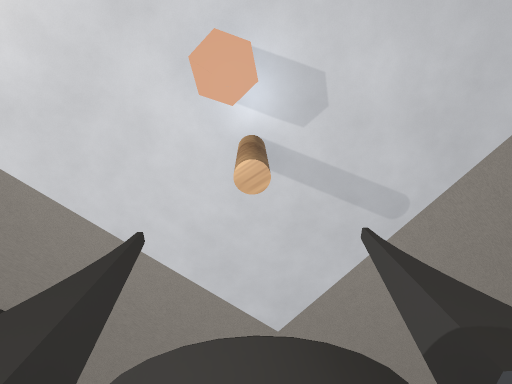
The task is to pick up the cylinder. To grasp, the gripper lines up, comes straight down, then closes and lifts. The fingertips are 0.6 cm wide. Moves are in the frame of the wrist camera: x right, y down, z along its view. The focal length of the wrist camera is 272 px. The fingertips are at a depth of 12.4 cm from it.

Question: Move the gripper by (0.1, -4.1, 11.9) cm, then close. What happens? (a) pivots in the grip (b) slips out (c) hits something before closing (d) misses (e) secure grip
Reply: e
